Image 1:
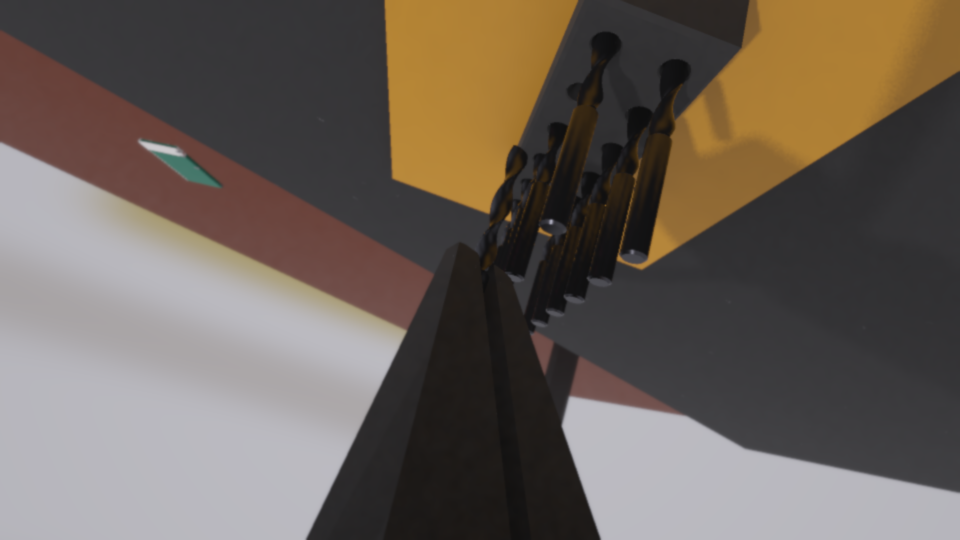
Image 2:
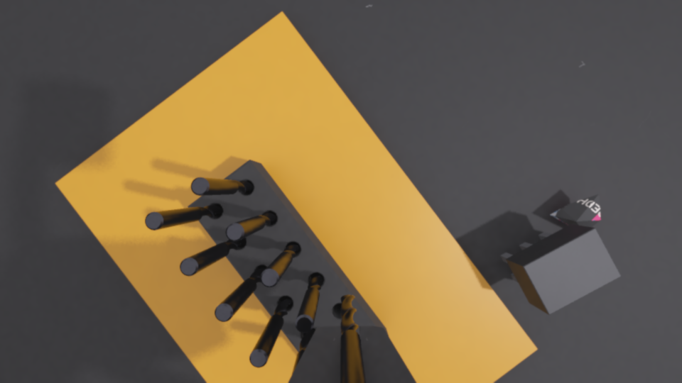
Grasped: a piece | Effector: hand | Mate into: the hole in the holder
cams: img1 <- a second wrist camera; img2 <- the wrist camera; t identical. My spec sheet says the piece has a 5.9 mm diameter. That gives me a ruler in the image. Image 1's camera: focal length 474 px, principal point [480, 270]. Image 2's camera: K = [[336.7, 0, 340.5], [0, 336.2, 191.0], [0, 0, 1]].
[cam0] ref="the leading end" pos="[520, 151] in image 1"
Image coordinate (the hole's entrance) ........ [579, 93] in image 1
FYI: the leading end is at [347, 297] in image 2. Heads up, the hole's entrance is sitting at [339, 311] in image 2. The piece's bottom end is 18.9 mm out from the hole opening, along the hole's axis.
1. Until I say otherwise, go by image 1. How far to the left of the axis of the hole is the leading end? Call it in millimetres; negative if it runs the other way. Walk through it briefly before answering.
Leading end at [520, 151], hole at [579, 93]
Gap along the axis ≈ 18.9 mm
Pushed straight in, it lands at [538, 98]
Its miss has a component of 37.9 px to the left
Scale that way ≈ 3.51 px/mm
Offset = 37.9 / 3.51 = 10.8 mm
=> +10.8
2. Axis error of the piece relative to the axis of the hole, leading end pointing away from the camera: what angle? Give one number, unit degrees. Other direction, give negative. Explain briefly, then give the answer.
Leading end at [520, 151]
30 mm back along its center line: [488, 245]
If it were straight, that would be at [488, 245]
The difference has a component of 0.0 px nearer to the camera
At about 1.49 px/mm, that's 0.0 / 1.49 = 0.0 mm
Its tail end leans asin(0.0 / 30) = 0° that way
=> 0
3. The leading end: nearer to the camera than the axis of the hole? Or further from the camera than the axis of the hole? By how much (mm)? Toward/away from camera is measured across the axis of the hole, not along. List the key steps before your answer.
Image 1: leading end at [520, 151], hole at [579, 93]
Image 2: leading end at [347, 297], hole at [339, 311]
Let g be the gap along the axis, d the offset away from image 1's camera, and s the offset to the right in image 1
s ≈ -10.8 mm
In image 1 it looks 18.2 mm out along the axis: 0.74 g + 0.67 d + 0.03 s = 18.2
In image 2 it looks -5.2 mm out along the axis: 0.34 g - 0.69 d + 0.64 s = -5.2
Solving: g = 18.9 mm, d = 6.8 mm
=> further, 6.8 mm
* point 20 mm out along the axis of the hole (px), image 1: [561, 151]
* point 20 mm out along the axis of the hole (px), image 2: [339, 328]
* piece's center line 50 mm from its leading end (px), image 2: [351, 359]
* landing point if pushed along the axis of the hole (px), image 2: [346, 284]
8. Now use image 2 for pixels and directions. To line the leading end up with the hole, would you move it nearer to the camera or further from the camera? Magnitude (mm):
further, 12.2 mm
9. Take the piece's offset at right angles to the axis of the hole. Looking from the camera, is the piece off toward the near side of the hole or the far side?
Near side
